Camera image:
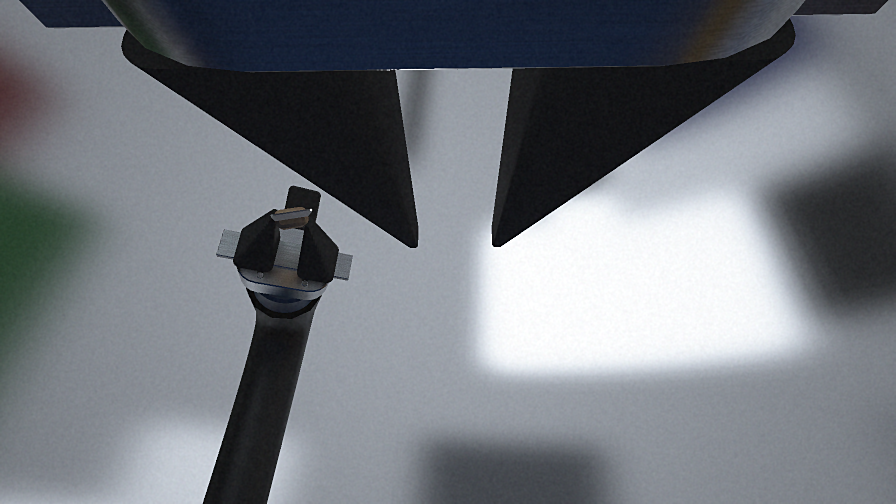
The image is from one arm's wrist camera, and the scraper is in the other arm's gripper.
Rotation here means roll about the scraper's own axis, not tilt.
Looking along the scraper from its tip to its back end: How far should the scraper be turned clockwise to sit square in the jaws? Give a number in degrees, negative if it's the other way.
22.7
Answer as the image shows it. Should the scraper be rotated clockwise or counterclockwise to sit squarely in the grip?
clockwise
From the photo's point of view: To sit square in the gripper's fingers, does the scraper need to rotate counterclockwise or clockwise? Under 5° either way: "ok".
clockwise
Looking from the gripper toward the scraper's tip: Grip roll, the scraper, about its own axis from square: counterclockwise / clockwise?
clockwise
